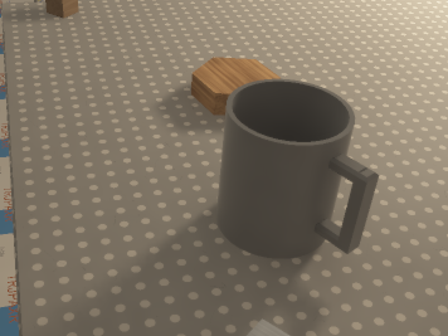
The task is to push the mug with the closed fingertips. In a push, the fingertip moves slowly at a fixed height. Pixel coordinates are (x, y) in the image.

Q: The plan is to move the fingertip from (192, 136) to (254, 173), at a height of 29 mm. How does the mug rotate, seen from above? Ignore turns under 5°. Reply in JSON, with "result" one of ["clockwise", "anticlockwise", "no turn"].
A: {"result": "no turn"}

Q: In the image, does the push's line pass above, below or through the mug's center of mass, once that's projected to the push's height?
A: Through it

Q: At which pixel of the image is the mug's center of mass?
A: (286, 180)

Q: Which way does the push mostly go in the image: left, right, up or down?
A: right
